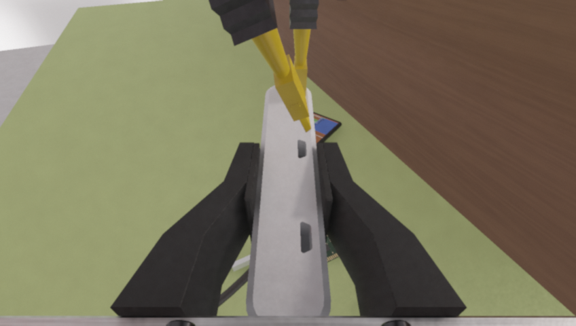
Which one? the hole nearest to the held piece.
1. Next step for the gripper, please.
Swing the held piece's tail end 19° right and 13° farther from the camera, pivoting on its leading end. Roll it 5° clockwise, as seen from its tail end. Move the held piece 1.2 mm left and 1.3 mm closer to the camera. Then push it straight in.
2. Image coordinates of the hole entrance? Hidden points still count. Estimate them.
(302, 148)
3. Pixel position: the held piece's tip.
(307, 122)
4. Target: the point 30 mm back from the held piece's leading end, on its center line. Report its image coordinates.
(271, 47)
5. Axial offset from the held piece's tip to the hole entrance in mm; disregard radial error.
11.1 mm
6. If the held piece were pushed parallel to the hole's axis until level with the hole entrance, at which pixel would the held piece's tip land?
(305, 146)
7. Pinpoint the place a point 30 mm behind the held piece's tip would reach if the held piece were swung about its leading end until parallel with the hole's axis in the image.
(313, 26)
